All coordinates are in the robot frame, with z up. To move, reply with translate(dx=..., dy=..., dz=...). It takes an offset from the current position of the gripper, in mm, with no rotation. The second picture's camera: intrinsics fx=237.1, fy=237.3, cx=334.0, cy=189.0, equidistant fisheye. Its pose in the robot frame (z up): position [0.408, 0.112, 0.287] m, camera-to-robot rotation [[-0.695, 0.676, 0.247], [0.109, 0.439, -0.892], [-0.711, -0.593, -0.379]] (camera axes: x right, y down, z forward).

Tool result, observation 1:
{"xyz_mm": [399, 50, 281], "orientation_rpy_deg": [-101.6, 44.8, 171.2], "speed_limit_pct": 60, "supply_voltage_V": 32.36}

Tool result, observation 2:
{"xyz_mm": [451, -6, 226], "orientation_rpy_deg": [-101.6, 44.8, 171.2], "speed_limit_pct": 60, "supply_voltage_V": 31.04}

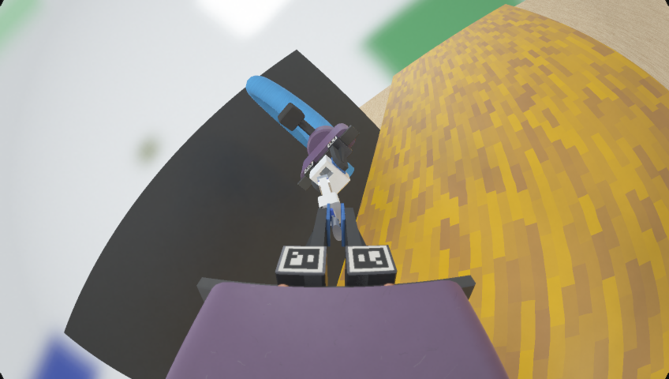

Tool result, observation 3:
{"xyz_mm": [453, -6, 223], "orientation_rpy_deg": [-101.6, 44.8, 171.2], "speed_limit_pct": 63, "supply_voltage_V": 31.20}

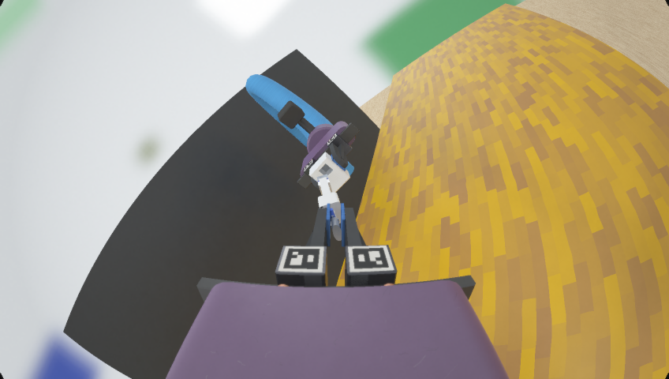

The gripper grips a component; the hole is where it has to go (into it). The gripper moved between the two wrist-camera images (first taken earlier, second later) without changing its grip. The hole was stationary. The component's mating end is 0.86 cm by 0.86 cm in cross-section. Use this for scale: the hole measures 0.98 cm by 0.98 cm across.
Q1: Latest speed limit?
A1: 63%
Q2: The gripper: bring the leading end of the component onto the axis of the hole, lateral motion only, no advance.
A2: translate(dx=0, dy=0, dz=-5)
